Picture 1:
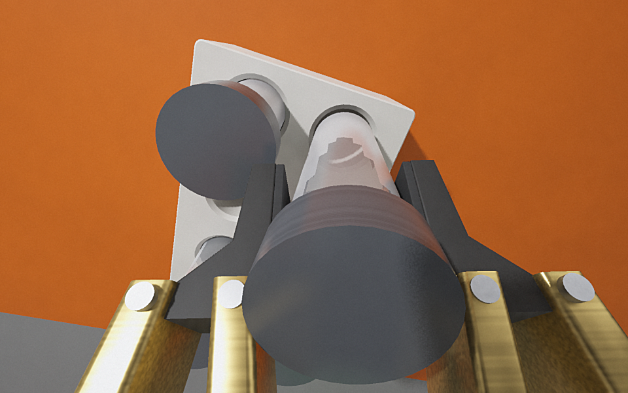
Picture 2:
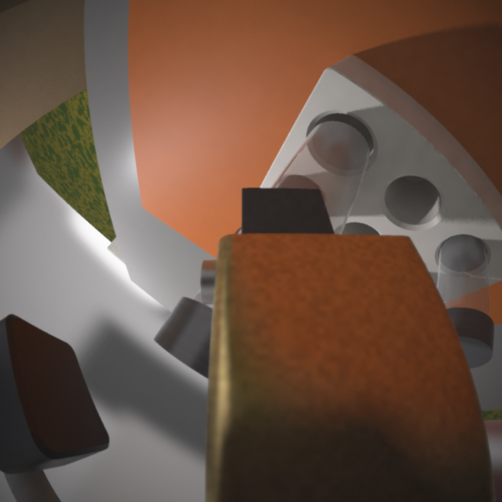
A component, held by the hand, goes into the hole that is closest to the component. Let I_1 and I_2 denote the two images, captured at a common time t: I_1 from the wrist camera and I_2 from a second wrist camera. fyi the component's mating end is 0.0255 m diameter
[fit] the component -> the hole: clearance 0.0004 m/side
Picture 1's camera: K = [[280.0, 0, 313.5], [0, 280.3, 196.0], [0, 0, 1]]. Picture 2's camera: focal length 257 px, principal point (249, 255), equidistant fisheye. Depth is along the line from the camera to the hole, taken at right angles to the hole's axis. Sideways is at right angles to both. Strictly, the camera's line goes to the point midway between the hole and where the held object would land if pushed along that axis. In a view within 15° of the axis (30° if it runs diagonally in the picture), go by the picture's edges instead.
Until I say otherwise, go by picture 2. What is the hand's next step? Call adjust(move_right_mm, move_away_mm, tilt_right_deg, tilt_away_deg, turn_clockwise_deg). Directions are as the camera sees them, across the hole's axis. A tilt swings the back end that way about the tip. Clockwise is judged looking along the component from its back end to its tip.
adjust(-0.1, -0.3, -1, -5, 0)
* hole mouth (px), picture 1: (343, 140)
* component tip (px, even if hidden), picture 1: (343, 142)
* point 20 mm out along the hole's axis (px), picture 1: (348, 154)
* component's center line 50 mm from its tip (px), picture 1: (344, 193)
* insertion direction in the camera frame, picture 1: [0.00, -0.44, 0.90]
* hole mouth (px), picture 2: (341, 144)
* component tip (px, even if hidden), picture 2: (339, 148)
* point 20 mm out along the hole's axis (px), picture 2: (327, 168)
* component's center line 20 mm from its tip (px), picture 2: (323, 177)
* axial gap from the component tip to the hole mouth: 0.003 m
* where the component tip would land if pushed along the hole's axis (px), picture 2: (340, 145)
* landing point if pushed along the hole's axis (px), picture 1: (342, 140)
